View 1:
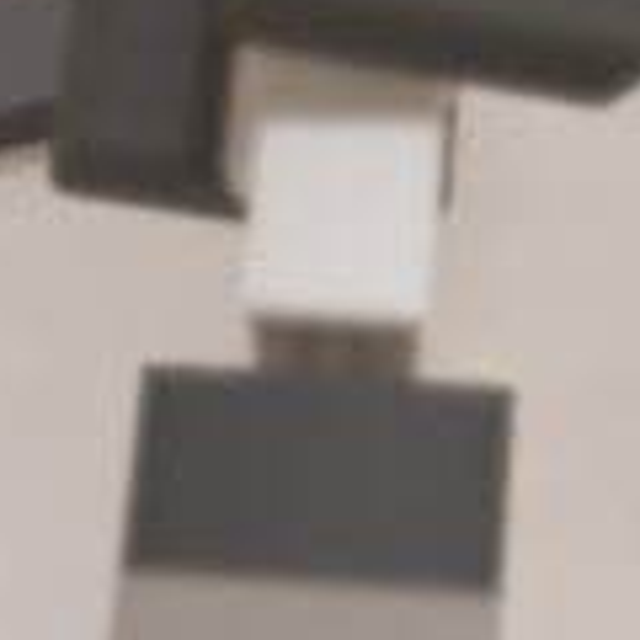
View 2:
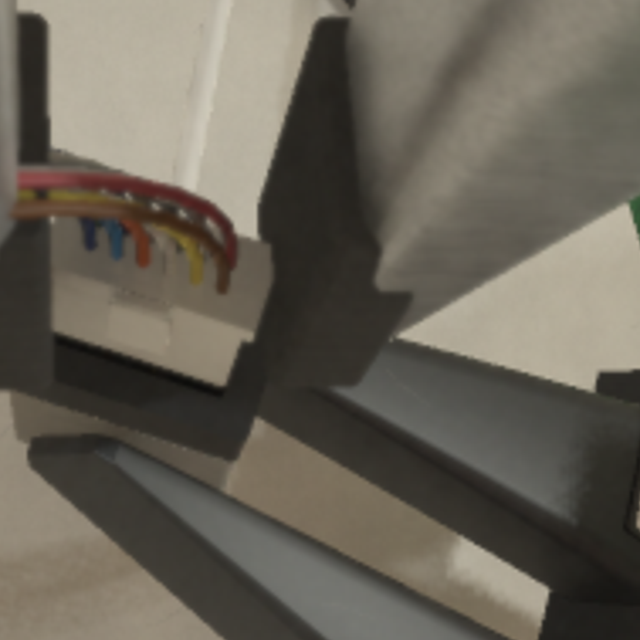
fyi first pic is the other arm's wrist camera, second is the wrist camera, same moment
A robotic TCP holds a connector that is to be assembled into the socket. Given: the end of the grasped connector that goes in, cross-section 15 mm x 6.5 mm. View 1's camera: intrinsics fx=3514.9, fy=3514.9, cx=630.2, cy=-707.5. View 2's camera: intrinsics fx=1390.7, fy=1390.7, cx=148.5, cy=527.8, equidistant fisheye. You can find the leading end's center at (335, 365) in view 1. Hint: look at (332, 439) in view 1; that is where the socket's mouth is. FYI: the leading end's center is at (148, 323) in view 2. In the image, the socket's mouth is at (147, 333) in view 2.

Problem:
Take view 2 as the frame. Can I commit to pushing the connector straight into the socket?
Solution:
Yes. It's lined up and straight, so guide it straight in.
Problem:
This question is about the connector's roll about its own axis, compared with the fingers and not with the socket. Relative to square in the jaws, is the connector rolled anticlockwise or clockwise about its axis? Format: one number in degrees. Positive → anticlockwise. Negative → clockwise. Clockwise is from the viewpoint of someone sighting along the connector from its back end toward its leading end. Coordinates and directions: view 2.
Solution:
-20
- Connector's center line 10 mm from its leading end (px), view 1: (359, 103)
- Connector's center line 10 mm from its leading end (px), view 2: (156, 278)
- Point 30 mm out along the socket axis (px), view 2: (173, 176)
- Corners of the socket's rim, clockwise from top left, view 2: (75, 270), (246, 326), (222, 398), (48, 341)
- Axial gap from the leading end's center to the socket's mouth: 2.7 mm
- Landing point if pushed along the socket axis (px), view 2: (147, 334)
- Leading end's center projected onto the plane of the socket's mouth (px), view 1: (328, 439)
